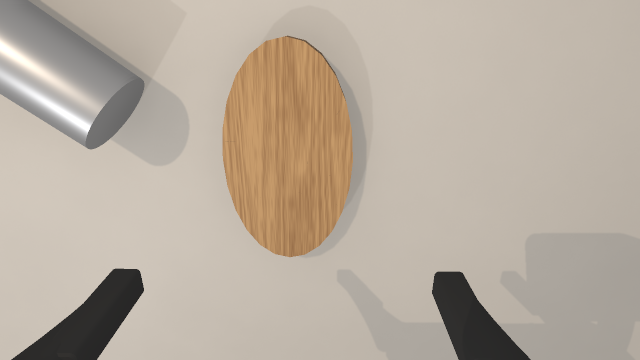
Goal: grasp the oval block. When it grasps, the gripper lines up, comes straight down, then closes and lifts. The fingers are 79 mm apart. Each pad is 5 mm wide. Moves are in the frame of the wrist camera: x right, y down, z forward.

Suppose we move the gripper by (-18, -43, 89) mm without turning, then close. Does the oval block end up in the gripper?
No

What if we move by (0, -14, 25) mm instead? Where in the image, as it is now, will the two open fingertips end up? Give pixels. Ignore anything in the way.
(178, 218) and (410, 219)

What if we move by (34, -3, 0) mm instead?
(265, 270) and (556, 273)
